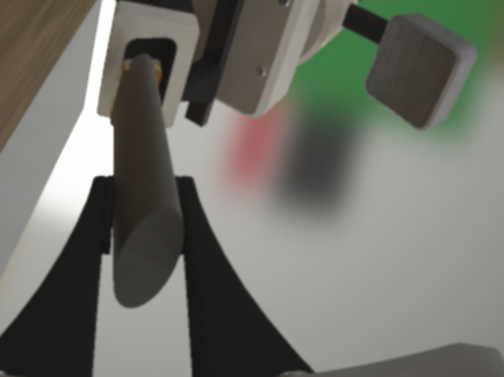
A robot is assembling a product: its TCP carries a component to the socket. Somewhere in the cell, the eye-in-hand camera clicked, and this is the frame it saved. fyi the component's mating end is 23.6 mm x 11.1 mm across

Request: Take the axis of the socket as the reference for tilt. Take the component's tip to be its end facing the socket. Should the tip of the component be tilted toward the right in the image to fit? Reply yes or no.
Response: yes
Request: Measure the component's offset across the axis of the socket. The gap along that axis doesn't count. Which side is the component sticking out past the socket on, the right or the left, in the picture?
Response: left
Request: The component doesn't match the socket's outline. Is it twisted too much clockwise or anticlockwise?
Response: clockwise
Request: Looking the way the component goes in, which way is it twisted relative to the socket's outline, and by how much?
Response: Clockwise, 3°
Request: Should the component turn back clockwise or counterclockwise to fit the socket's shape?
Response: counterclockwise
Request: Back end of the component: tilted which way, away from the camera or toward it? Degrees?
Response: Toward the camera, 2°
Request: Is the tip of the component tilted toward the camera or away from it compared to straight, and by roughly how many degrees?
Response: Away from the camera, 2°
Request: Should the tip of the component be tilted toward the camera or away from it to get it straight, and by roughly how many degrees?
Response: Toward the camera, 2°
